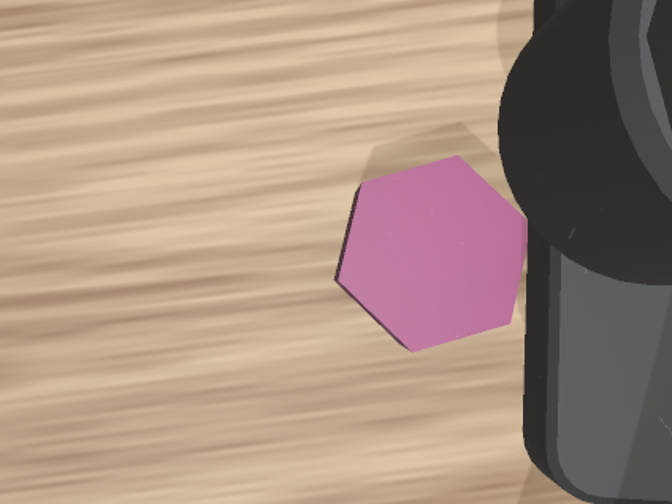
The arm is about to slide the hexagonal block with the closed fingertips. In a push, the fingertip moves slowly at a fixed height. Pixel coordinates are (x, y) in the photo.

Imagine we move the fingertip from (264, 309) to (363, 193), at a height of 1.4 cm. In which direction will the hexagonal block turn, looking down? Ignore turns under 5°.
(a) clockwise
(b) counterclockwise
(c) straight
a
